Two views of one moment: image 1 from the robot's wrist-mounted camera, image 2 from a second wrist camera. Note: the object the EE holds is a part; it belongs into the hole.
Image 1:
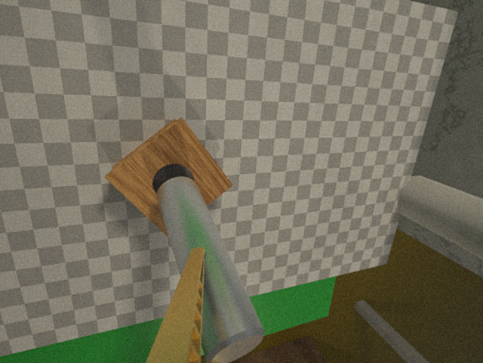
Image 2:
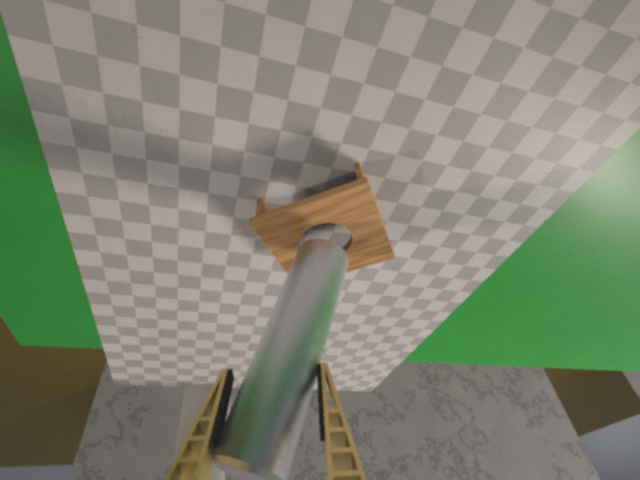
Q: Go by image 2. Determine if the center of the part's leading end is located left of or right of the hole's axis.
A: left

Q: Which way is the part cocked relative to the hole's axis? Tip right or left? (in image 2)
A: right

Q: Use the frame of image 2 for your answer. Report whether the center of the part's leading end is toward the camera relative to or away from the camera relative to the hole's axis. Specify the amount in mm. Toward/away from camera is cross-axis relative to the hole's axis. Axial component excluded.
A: 0 mm

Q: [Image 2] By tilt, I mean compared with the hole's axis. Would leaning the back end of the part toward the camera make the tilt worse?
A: Yes
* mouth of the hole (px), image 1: (173, 183)
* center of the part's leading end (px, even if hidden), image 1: (176, 190)
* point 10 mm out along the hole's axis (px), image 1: (176, 188)
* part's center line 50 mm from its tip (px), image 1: (198, 246)
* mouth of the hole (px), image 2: (326, 241)
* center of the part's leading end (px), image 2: (324, 254)
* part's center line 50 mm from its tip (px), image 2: (296, 333)
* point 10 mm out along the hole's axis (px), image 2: (327, 254)
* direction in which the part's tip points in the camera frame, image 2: [0.27, -0.71, 0.65]
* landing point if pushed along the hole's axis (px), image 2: (322, 241)
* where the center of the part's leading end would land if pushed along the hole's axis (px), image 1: (174, 185)
